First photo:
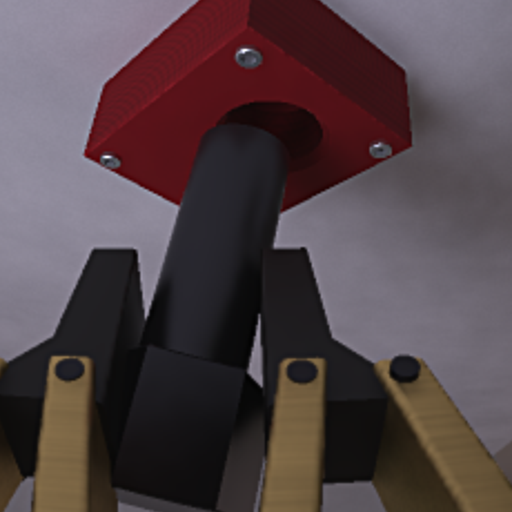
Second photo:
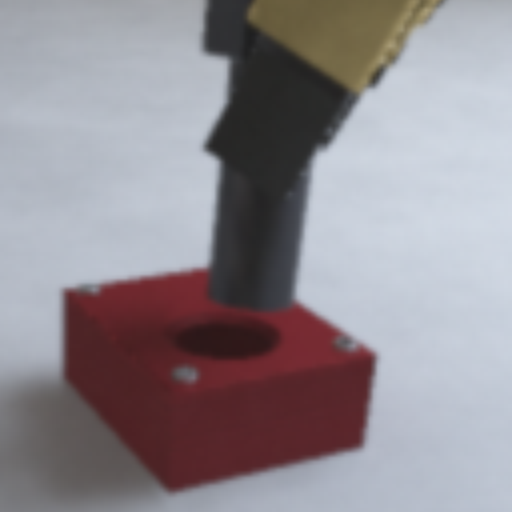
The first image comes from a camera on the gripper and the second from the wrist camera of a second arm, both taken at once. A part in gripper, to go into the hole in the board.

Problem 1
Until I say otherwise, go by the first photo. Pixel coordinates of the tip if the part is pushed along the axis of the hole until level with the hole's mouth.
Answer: (247,127)
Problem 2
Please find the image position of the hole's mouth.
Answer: (272,139)
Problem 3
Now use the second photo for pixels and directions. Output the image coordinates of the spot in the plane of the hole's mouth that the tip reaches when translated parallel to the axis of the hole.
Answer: (247,328)
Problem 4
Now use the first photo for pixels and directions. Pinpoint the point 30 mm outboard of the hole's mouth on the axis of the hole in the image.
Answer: (263,251)
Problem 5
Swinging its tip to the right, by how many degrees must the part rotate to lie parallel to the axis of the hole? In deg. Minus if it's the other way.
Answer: -6
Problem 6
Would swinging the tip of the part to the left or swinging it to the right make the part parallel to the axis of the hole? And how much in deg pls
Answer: Left, 6 degrees
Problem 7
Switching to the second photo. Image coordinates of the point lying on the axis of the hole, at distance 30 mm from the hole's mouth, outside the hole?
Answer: (231,211)
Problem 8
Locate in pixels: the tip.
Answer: (250,298)
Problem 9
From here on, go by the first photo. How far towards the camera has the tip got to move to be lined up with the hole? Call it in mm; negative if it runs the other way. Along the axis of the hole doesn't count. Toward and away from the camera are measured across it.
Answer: -3.8
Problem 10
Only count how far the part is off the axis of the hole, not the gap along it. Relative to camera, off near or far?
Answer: Near
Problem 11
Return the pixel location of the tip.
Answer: (244,154)
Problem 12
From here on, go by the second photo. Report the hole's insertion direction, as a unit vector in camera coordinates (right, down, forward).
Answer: [-0.02, 0.85, 0.53]
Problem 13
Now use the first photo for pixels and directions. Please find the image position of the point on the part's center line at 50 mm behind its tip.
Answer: (192,363)
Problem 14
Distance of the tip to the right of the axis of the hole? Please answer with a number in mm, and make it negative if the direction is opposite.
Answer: -6.1
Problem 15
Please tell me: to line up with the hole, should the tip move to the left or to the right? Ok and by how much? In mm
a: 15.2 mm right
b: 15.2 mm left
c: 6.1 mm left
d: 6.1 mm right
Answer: d
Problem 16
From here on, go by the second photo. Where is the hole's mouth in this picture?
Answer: (223,334)
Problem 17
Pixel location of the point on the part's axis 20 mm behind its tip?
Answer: (260,213)
